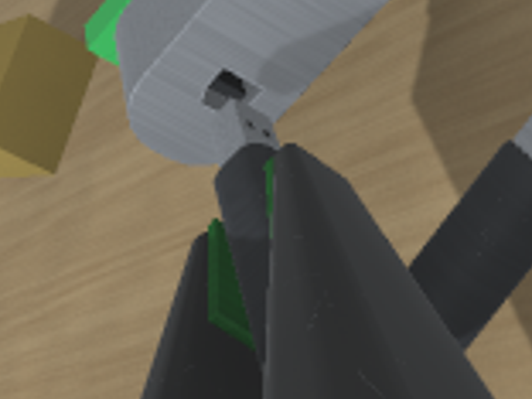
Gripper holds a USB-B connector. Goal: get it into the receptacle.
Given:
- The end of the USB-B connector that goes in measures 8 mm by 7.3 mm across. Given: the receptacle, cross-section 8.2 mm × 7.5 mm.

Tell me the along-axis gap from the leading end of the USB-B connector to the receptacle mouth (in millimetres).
7.1 mm
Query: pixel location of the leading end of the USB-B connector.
(236, 122)
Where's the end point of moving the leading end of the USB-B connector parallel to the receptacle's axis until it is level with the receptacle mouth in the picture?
(228, 94)
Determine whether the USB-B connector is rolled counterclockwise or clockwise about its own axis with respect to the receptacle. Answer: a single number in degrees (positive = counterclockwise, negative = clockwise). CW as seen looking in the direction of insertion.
0
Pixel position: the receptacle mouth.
(228, 94)
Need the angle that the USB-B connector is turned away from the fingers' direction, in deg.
13°
